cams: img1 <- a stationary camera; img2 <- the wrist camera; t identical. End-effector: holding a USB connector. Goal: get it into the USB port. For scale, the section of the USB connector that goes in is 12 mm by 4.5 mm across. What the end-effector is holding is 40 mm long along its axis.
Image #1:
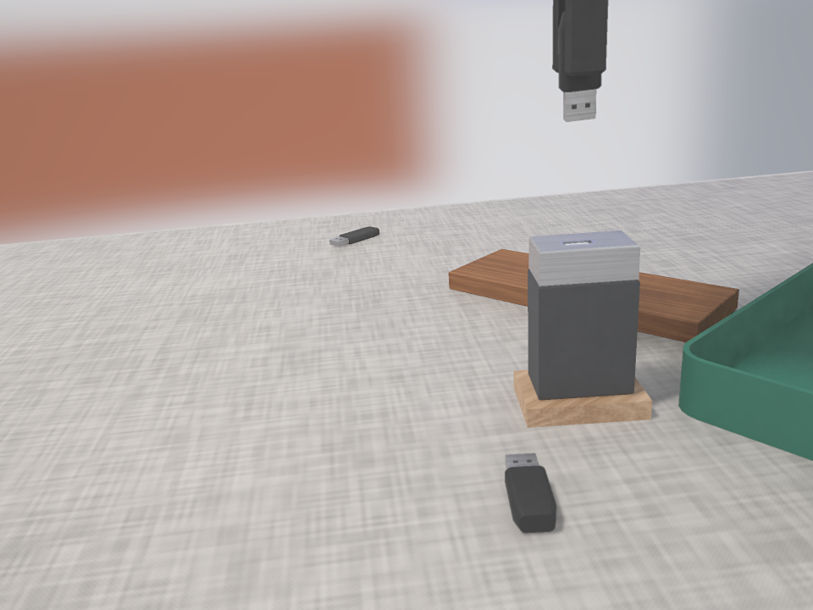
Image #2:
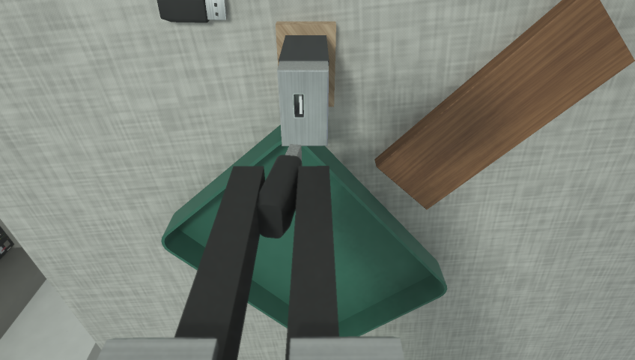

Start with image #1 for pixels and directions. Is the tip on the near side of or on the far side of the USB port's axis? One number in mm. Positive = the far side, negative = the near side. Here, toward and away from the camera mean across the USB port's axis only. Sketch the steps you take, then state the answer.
Image #1: tip at (579,119), USB port at (577,242)
Image #2: tip at (296,158), USB port at (298,105)
Let g be the gap along the axis, d the offset away from image #1's camera, and s the offset to the right in image #1
s ≈ -0.2 mm
In image #1 it looks 48.8 mm out along the axis: 0.96 g + 0.28 d = 48.8
In image #2 it looks 0.8 mm across the axis (right is positive): 0.99 d - 0.13 s = 0.8
Solving: g = 50.6 mm, d = 0.8 mm
So: 0.8

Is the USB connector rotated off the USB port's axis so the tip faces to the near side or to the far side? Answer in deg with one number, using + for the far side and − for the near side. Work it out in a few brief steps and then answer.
If it were straight, the USB connector would be seen about 83° from end-on
It's seen about 74° from end-on
Its back end leans 83 - 74 = 9° to the near side, so its tip points to the far side
So: 9
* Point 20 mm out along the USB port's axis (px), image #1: (578,195)
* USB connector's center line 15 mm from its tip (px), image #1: (579,80)
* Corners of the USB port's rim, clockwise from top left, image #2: (293,94), (303,94), (304,117), (294,117)
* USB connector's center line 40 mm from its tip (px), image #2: (270,221)
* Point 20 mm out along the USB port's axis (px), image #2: (297,123)
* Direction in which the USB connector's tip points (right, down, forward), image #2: [0.14, -0.52, 0.84]
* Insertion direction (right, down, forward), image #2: [0.00, -0.57, 0.82]
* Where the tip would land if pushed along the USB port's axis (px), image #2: (300,105)
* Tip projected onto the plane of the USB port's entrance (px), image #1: (576,242)
